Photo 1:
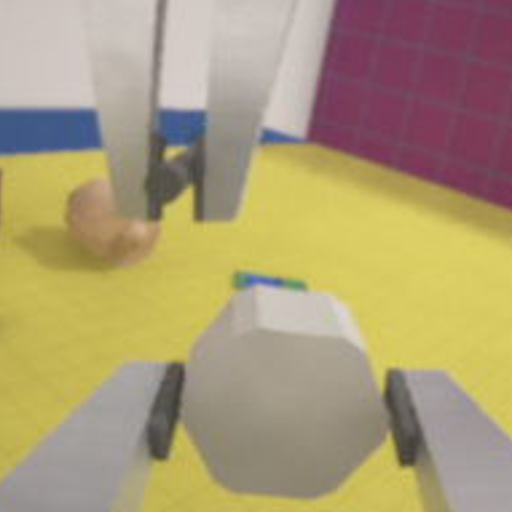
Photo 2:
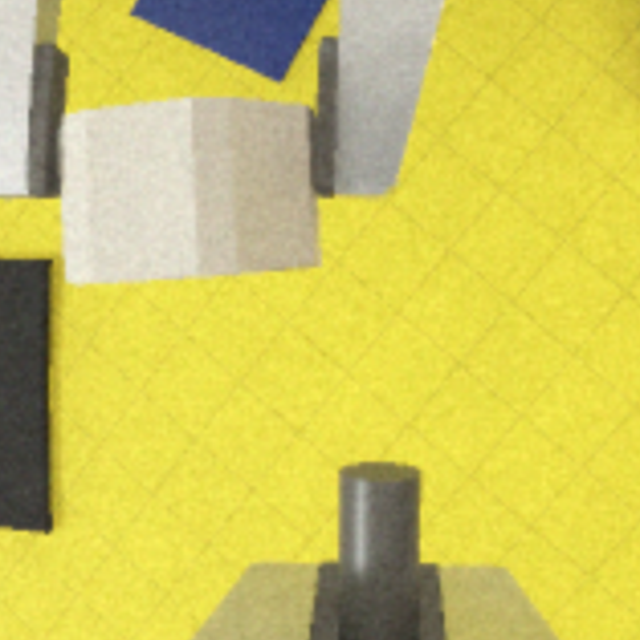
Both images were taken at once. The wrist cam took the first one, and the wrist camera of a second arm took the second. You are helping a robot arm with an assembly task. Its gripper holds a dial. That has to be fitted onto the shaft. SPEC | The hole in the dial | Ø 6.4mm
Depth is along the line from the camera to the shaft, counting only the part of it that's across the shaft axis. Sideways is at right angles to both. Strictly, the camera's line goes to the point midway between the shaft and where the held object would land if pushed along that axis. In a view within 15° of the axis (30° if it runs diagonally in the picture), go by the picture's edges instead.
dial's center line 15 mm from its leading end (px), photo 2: [183, 122]
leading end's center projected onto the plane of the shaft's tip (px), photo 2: [190, 409]
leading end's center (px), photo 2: [190, 274]
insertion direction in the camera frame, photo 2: [-0.03, 0.99, 0.13]
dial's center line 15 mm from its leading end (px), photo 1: [286, 420]
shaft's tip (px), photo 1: [162, 185]
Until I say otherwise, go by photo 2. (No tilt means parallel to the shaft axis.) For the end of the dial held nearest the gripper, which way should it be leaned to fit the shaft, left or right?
right
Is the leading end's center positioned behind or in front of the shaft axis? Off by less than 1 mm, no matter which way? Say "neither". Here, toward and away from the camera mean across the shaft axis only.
behind
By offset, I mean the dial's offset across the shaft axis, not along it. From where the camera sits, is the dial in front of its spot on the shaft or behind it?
behind
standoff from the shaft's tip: 13 mm
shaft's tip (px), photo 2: [380, 471]
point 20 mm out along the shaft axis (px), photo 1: [130, 212]
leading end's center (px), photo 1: [279, 366]
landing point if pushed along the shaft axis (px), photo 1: [281, 330]
